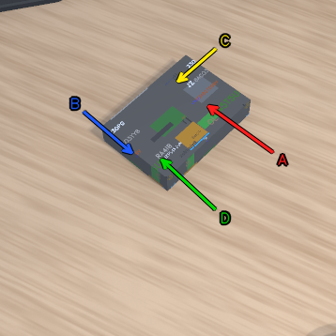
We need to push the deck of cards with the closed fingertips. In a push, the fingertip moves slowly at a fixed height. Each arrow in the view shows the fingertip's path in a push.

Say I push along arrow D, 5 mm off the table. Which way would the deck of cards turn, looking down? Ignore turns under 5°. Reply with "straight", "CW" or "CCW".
CW
